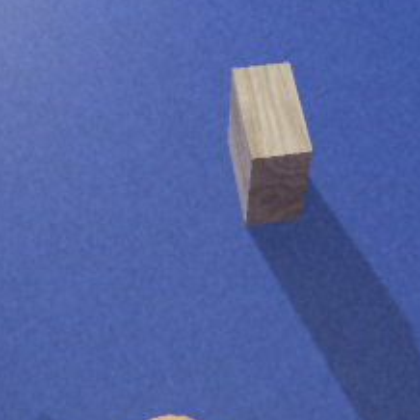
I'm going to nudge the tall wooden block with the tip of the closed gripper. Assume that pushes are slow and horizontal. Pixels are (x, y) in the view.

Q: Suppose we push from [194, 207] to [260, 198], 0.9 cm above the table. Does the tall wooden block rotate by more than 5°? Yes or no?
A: Yes
